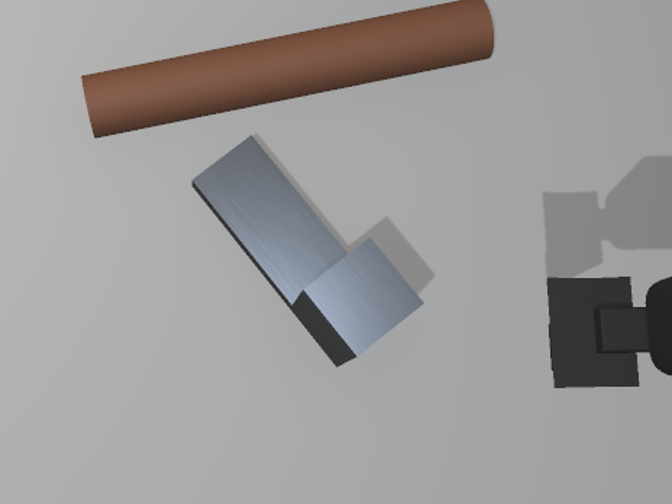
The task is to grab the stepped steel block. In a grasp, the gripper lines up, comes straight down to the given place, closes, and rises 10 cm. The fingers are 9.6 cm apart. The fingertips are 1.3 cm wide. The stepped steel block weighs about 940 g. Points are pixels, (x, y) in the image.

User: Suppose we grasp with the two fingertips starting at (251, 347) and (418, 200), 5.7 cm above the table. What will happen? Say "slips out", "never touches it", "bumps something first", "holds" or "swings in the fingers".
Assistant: holds
